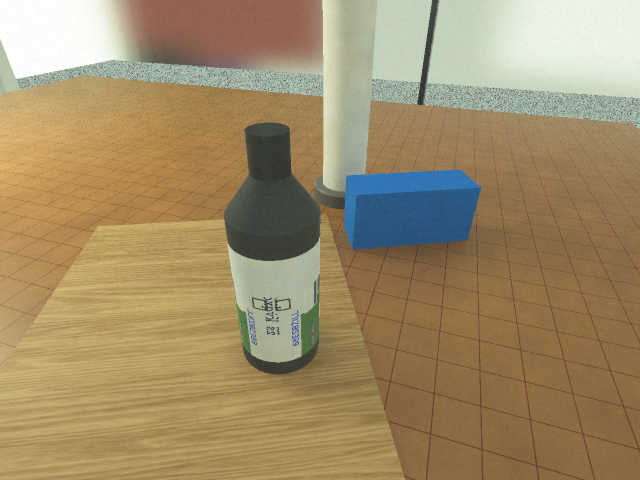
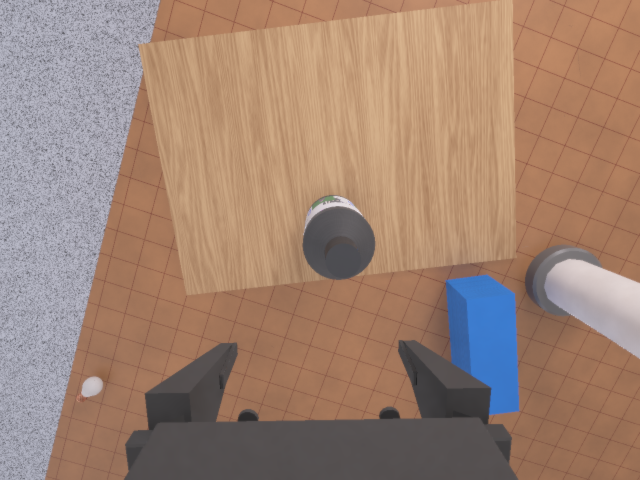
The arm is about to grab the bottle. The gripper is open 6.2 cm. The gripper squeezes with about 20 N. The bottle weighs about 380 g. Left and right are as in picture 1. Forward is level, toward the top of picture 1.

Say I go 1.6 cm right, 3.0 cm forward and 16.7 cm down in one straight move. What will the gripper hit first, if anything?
Nothing
